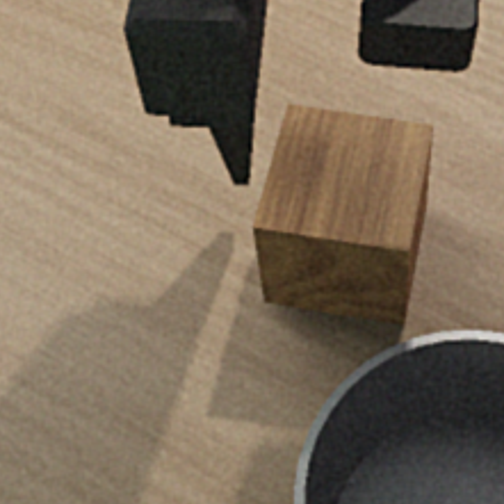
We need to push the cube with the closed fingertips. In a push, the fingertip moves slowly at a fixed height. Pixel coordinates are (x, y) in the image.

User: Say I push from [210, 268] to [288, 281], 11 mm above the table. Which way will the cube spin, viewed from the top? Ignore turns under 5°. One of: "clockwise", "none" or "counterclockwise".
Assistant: counterclockwise
